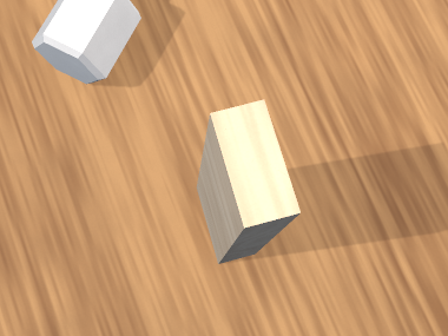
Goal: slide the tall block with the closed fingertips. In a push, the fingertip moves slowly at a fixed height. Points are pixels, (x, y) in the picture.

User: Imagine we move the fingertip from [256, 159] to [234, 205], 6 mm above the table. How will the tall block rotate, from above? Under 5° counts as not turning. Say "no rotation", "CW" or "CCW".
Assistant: CCW
